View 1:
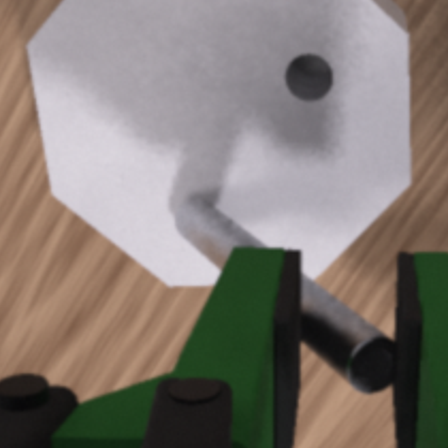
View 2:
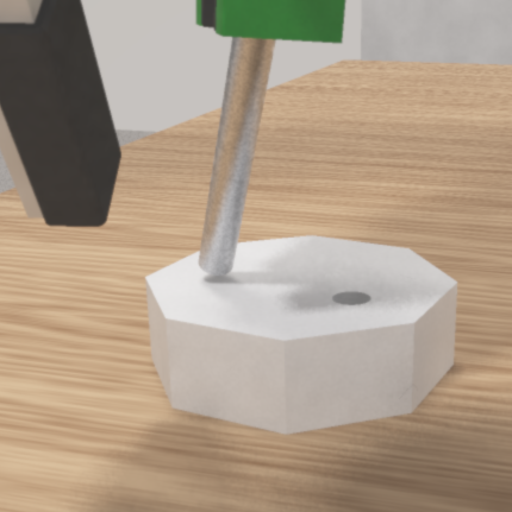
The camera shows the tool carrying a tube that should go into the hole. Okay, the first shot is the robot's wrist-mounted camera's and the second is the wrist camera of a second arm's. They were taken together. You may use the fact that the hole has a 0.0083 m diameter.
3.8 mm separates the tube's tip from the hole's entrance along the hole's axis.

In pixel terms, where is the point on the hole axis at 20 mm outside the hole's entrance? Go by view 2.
[352, 205]
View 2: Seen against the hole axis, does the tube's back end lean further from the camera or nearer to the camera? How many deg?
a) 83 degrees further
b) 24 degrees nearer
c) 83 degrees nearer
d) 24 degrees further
b
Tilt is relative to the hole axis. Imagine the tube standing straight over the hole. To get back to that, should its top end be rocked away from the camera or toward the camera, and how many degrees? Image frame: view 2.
Away from the camera, 24 degrees.
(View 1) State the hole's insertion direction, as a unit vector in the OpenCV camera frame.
[-0.03, -0.45, 0.89]
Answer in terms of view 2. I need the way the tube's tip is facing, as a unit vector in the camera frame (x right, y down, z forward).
[-0.22, 0.70, 0.68]
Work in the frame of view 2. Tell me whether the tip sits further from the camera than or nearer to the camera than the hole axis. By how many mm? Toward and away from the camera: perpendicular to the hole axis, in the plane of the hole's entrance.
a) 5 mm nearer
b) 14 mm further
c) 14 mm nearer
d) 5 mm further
b
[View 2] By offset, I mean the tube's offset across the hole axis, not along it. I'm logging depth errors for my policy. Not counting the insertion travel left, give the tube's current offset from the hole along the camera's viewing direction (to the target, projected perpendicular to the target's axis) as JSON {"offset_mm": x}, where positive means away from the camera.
{"offset_mm": 14}
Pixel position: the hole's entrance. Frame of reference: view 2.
[351, 298]
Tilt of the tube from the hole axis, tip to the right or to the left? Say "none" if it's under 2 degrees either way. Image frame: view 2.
left
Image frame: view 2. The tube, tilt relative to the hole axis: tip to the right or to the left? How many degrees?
left, 11 degrees
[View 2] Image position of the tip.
[215, 263]
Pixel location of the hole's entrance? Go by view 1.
[309, 77]
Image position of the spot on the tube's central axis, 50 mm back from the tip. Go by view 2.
[249, 65]
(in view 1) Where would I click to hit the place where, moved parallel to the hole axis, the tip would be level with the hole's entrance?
[198, 212]
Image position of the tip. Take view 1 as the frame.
[195, 219]
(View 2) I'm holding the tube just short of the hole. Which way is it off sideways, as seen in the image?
Left.
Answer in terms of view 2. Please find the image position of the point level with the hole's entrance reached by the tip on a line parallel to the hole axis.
[216, 279]
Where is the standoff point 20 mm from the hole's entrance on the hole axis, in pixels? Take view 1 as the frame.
[303, 110]
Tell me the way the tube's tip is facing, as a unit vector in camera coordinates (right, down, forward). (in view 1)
[-0.46, -0.32, 0.83]
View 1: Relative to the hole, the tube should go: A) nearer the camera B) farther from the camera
A
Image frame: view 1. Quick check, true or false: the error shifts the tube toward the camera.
False
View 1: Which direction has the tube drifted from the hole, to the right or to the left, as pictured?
It has drifted to the left.
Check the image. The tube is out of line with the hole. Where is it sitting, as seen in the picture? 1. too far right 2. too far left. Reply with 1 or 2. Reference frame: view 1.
2
